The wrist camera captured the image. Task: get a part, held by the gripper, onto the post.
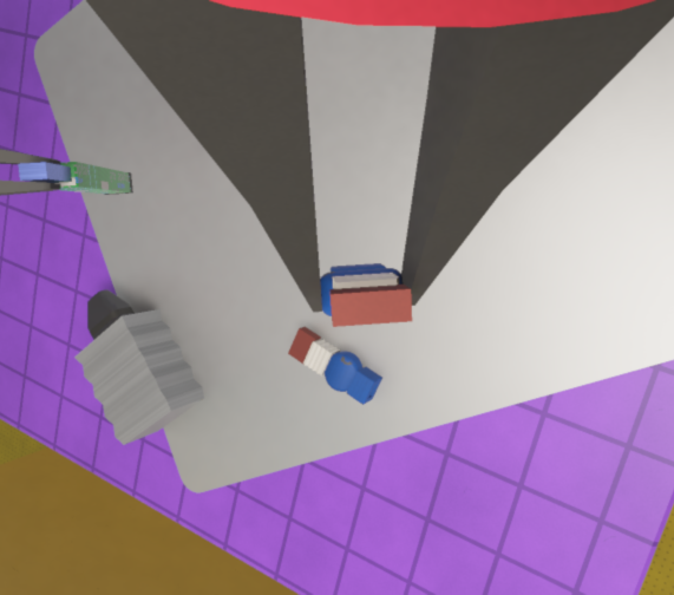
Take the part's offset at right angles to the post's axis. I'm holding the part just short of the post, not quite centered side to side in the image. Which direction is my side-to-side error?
Rightward.

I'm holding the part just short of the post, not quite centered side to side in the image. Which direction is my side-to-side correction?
Leftward.

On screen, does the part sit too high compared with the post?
No
